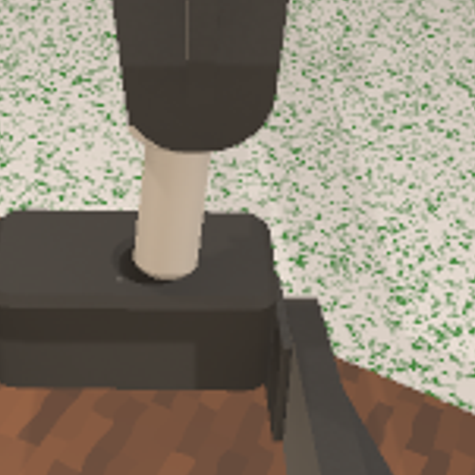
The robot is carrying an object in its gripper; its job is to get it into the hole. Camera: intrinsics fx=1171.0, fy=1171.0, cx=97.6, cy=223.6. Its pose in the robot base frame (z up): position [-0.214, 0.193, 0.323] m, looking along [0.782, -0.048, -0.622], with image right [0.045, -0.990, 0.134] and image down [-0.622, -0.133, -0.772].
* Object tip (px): (164, 269)
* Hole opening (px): (151, 258)
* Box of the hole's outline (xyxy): [118, 238, 183, 280]
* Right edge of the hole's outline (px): (183, 259)
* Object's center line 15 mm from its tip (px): (175, 170)
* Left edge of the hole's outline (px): (118, 257)
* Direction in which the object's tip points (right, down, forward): [-0.08, 0.90, 0.42]
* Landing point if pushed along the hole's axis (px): (164, 274)
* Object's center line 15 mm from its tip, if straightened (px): (167, 183)
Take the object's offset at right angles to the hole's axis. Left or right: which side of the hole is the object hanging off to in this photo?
right
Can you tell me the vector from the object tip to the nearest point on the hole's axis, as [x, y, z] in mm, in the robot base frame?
[3.4, 1.8, -0.3]
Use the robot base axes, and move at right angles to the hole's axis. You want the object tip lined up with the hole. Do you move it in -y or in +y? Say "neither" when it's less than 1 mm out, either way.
+y
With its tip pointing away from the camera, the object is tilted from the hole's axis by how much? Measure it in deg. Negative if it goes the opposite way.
-14
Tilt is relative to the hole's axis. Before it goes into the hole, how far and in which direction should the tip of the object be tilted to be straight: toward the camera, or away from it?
14° away from the camera
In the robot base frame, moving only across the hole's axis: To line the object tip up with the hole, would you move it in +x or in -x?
+x
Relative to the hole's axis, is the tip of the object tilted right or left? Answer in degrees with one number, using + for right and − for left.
-4
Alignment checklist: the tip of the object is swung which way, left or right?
left
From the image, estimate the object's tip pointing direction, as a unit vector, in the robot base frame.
[-0.24, -0.06, -0.97]
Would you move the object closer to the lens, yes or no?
No
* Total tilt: 15°
